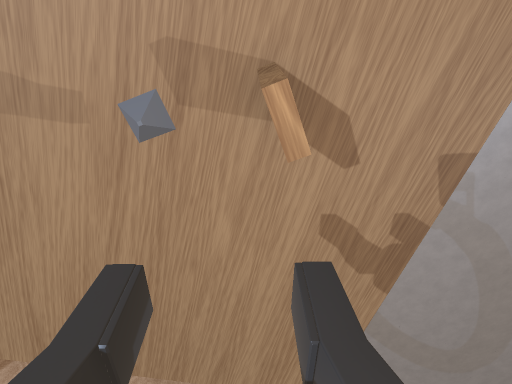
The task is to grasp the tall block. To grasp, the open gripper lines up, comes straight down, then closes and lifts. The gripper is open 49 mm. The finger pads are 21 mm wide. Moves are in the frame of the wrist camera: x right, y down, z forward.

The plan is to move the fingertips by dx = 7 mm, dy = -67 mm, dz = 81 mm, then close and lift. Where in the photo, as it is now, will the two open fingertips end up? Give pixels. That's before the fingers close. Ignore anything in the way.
(207, 134) and (288, 134)

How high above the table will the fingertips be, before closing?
53 mm

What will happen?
A finger hits the tall block on the way in.

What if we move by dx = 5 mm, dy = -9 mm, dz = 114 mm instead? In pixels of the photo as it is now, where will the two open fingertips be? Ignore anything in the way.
(212, 225) and (281, 224)

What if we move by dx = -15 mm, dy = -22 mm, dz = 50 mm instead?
(153, 213) and (250, 213)

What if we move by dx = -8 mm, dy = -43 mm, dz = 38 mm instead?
(160, 169) and (264, 169)

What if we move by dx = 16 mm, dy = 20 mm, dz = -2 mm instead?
(194, 348) and (339, 345)
